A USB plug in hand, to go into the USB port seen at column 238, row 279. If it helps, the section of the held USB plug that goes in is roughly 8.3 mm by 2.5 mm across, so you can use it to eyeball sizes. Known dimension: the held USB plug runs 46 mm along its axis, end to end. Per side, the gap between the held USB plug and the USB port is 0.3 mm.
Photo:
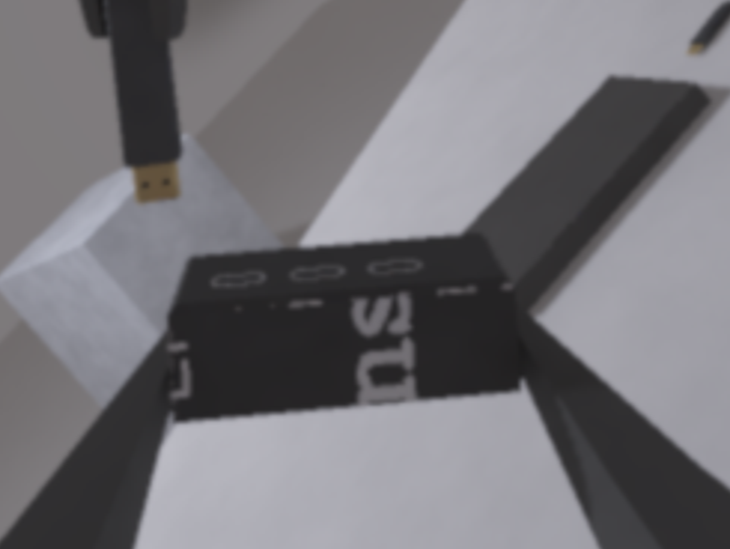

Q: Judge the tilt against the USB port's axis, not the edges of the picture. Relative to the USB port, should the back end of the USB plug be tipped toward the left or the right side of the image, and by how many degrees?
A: Toward the right side, 3.2 degrees

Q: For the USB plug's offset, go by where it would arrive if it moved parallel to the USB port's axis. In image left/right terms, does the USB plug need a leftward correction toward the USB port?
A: No
